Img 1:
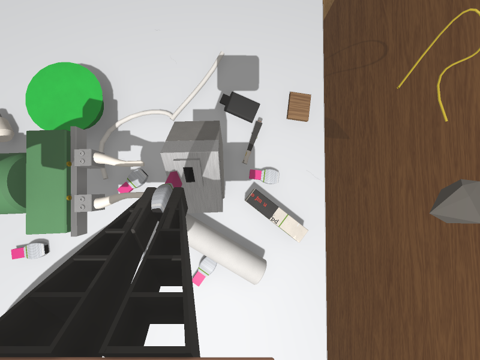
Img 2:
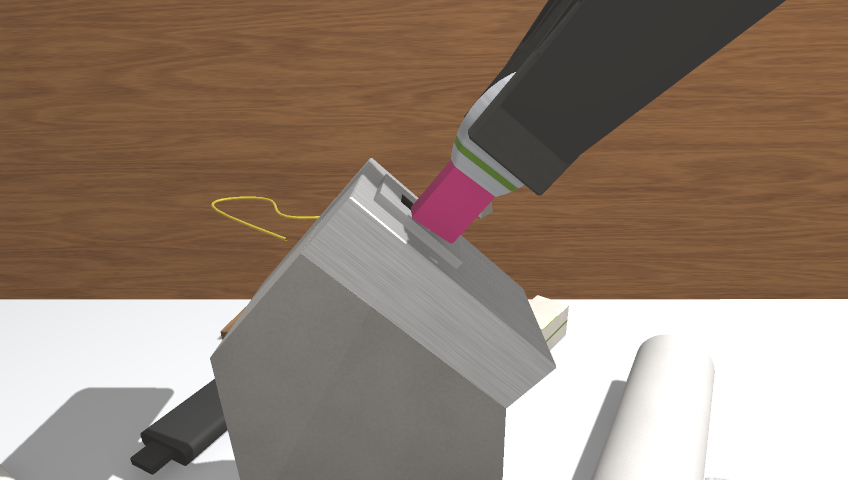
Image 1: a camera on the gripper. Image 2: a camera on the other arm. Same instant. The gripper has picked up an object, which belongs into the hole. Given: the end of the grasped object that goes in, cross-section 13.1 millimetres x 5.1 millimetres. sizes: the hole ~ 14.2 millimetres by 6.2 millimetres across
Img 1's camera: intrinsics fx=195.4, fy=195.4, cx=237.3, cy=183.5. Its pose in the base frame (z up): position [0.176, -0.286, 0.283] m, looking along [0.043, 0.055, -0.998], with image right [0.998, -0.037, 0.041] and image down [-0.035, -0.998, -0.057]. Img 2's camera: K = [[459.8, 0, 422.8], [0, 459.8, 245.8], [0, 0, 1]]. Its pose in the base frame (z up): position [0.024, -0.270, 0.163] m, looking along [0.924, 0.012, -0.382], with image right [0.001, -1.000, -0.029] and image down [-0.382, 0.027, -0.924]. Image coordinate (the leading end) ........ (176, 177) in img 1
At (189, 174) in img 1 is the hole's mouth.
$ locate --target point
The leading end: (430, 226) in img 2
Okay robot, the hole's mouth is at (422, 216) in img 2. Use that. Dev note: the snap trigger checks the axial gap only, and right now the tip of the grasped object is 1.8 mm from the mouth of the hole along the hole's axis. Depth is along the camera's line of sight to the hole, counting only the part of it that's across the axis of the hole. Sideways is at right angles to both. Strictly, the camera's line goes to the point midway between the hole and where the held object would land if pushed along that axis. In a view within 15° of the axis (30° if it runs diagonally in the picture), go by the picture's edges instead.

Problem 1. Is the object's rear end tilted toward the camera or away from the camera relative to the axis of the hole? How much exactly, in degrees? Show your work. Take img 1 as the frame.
If it were straight, the object would be seen about 40° from end-on
It's seen about 39° from end-on
Its rear end leans 40 - 39 = 1° toward the camera, so its leading end points away from the camera
Final answer: Toward, 1°
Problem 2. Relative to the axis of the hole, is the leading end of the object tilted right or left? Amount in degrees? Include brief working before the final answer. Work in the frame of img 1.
Leading end at (176, 177)
30 mm back along its center line: (165, 202)
If it were straight, that would be at (168, 204)
The difference has a component of 3.3 px left
At about 1.52 px/mm, that's 3.3 / 1.52 = 2.2 mm
Its rear end leans asin(2.2 / 30) = 4° that way, so its leading end points right
Final answer: Right, 4°
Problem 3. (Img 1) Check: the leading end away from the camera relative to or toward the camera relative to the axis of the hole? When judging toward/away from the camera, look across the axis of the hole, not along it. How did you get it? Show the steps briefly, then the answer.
Img 1: leading end at (176, 177), hole at (189, 174)
Img 2: leading end at (430, 226), hole at (422, 216)
Let g be the gap along the axis, d the offset away from img 1's camera, and s the offset to the right in img 1
s ≈ -9.0 mm
In img 1 it looks 4.4 mm out along the axis: 0.63 g + 0.78 d + 0.03 s = 4.4
In img 2 it looks -0.6 mm out along the axis: 0.97 g - 0.03 d + 0.24 s = -0.6
Solving: g = 1.7 mm, d = 4.6 mm
Final answer: Away
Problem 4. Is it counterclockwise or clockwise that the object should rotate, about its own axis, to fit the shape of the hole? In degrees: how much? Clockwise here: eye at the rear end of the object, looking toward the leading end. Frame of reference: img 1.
Clockwise, 10°
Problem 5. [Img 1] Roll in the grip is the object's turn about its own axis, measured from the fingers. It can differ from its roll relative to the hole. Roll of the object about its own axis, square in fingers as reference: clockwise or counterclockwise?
Counterclockwise
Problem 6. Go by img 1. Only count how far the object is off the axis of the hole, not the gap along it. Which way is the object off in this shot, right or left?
It's off to the left.
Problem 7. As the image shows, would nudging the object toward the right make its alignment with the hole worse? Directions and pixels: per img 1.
No
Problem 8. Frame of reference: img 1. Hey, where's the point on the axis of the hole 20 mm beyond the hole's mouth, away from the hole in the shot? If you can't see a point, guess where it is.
(185, 191)
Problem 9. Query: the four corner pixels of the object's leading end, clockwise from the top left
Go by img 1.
(170, 171), (176, 171), (182, 183), (176, 184)
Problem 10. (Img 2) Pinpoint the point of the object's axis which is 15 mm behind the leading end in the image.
(469, 182)
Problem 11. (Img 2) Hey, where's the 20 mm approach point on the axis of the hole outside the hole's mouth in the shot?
(474, 162)
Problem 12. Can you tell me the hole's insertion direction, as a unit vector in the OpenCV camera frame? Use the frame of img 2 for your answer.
[-0.67, 0.69, 0.28]
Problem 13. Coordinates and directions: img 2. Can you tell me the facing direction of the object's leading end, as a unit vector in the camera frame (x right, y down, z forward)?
[-0.62, 0.70, 0.35]
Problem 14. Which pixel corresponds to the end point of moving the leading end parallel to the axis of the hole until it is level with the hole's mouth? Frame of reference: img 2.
(426, 231)
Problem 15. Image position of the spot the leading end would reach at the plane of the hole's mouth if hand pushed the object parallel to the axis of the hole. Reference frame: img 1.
(177, 176)
